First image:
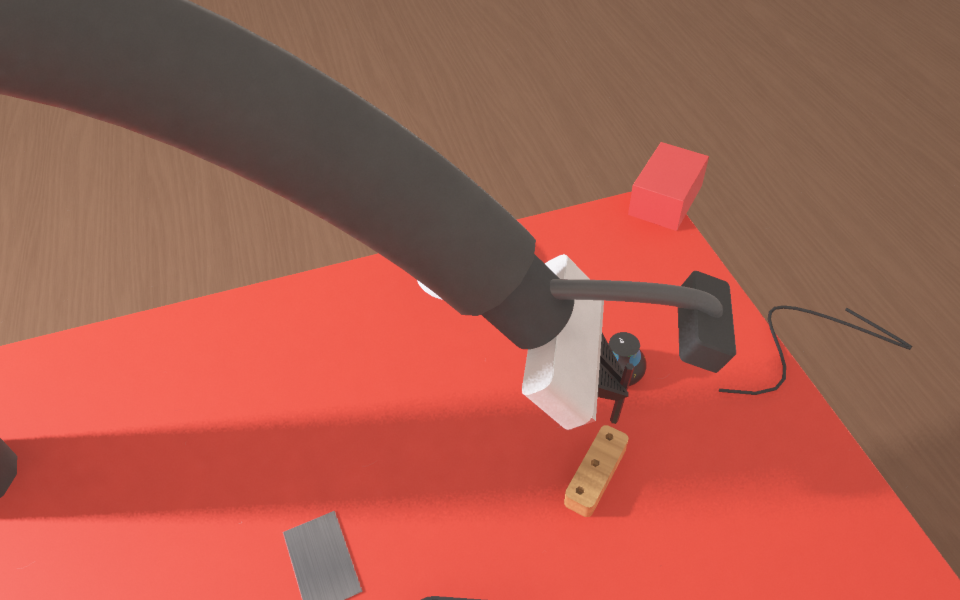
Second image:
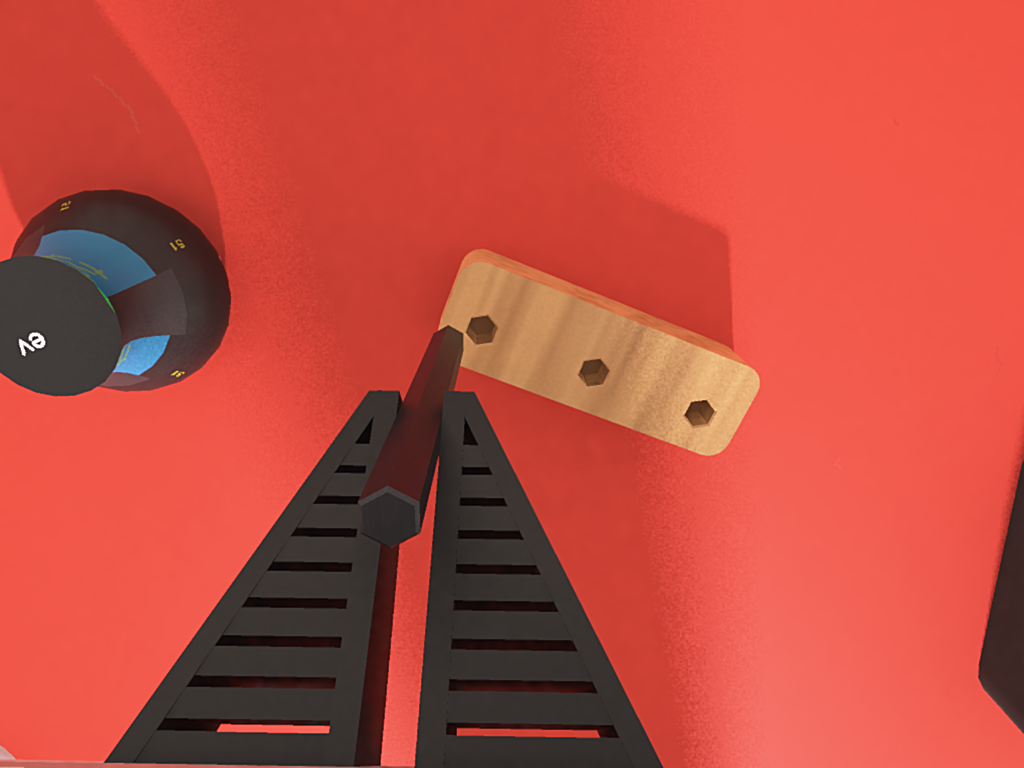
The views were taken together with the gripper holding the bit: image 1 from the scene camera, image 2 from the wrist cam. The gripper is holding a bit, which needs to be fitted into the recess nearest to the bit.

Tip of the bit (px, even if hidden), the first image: (613, 420)
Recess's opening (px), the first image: (609, 436)
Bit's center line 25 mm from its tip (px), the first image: (618, 403)
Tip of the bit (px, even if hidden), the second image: (448, 341)
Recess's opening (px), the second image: (481, 330)
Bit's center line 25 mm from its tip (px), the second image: (437, 375)
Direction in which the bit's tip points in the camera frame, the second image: [-0.01, -0.30, 0.96]
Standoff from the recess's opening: 14.6 mm
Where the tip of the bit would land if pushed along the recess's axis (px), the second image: (452, 322)
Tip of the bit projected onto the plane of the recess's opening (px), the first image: (612, 430)
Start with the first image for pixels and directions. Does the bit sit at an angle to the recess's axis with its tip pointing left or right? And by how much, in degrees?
3° left
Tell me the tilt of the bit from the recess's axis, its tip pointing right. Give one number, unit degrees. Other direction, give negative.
-3
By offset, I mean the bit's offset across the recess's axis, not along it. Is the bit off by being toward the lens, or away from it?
Away from the lens, 6.8 mm.
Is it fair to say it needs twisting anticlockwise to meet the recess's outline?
No
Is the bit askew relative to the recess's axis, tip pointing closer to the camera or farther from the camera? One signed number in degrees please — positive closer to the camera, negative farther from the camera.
+2
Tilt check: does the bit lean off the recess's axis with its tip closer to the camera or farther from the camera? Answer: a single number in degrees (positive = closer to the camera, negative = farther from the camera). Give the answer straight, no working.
+2
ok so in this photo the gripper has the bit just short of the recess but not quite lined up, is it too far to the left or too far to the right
too far to the right
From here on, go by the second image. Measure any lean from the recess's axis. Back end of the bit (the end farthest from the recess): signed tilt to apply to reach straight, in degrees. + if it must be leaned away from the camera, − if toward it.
3°
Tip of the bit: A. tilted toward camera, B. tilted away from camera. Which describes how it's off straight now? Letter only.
B
